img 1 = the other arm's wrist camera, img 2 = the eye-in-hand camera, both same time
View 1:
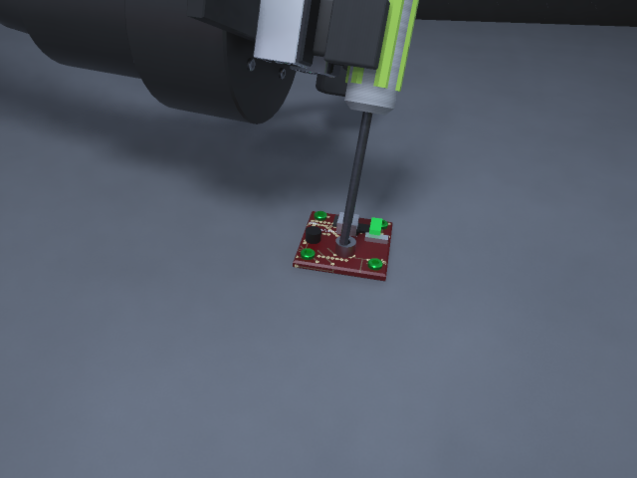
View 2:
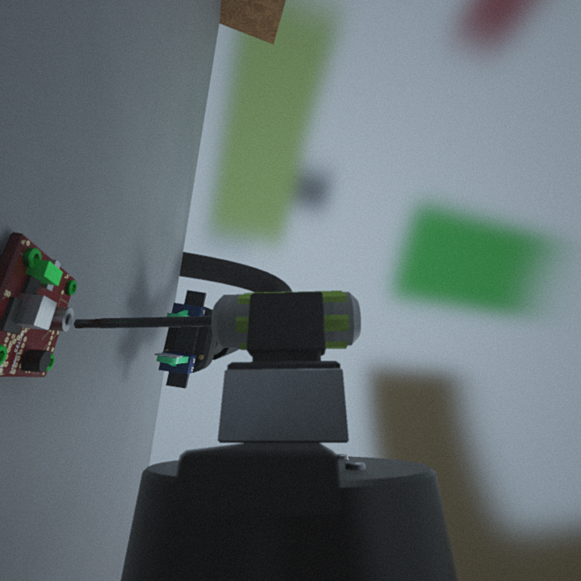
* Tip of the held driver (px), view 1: [343, 244]
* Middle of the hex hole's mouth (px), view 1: [345, 241]
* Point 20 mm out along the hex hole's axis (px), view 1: [349, 202]
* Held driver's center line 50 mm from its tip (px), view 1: [364, 128]
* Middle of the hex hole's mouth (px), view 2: [68, 319]
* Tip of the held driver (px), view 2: [76, 323]
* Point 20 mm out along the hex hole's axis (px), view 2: [126, 325]
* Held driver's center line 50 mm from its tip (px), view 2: [200, 321]
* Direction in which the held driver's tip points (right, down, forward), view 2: [-1.00, 0.03, 0.05]
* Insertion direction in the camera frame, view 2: [-0.95, -0.14, -0.28]
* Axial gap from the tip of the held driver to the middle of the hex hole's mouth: 1.5 mm
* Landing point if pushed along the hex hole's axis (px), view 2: [72, 323]
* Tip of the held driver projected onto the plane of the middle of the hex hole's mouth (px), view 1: [343, 247]

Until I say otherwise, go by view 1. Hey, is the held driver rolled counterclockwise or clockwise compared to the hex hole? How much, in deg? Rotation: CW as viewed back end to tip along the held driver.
Hard to tell from this view: somewhere between 27 degrees clockwise and 18 degrees counterclockwise. I'd look again from closer, or from another side.

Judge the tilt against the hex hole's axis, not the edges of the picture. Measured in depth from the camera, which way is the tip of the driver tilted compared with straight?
Toward the camera

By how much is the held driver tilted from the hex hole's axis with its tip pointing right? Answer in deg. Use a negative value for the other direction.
-5

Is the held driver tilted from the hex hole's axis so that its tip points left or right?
Left

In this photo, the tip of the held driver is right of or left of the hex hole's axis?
Left

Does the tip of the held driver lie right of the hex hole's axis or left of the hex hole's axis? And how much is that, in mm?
Left, 1.0 mm

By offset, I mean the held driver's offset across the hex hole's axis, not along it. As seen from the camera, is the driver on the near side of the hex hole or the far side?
near
